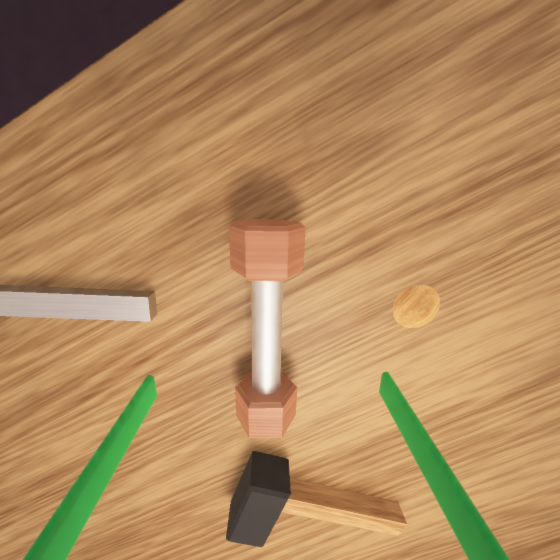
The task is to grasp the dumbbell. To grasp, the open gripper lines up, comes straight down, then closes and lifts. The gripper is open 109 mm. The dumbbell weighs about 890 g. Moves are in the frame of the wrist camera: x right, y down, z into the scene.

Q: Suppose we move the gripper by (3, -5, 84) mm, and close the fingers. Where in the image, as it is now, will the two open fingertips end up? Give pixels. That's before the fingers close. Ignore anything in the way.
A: (208, 336) and (343, 335)

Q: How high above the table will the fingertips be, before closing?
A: 21 mm

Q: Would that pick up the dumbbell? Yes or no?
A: Yes

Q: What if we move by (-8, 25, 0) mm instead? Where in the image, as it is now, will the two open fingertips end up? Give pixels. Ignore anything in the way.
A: (139, 437) and (363, 432)

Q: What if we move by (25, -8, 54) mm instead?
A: (229, 342) and (386, 341)

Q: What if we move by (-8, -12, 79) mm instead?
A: (193, 329) and (332, 328)

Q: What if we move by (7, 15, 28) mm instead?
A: (190, 391) and (373, 388)
